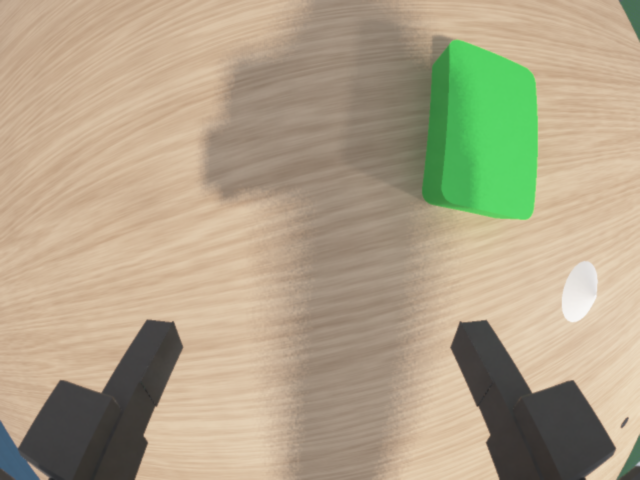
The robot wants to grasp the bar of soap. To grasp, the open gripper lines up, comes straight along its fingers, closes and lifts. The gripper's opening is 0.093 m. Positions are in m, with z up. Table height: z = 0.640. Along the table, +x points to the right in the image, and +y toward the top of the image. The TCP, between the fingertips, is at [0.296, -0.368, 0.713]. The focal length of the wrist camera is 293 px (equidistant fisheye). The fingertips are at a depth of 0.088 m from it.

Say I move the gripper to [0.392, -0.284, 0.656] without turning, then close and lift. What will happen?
It's held firmly, and lifts cleanly.

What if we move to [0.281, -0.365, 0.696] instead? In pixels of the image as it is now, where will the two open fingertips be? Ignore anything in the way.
[163, 308] and [400, 313]

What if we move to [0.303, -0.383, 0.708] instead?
[208, 366] and [461, 361]
